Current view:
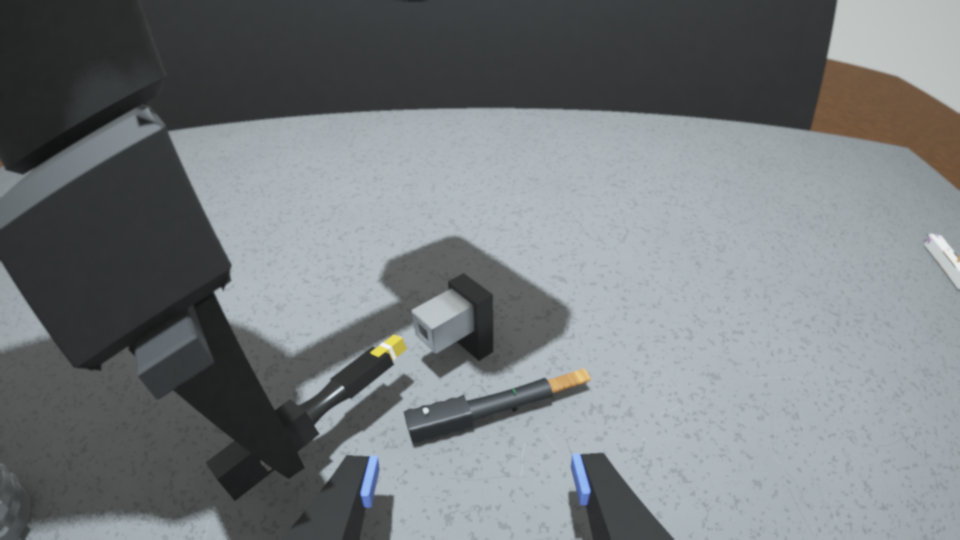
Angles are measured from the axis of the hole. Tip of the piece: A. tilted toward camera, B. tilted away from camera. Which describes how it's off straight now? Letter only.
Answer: B

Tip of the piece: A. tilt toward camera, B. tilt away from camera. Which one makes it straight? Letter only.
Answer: A

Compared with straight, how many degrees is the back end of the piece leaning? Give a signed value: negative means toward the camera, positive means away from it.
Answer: -5.6°

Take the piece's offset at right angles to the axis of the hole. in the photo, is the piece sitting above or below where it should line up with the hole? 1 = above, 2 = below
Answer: 1

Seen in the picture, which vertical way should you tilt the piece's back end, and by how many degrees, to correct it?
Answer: Up, 7.6°

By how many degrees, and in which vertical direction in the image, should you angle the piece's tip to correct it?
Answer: 7.6° down

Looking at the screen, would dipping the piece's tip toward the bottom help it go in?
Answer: Yes
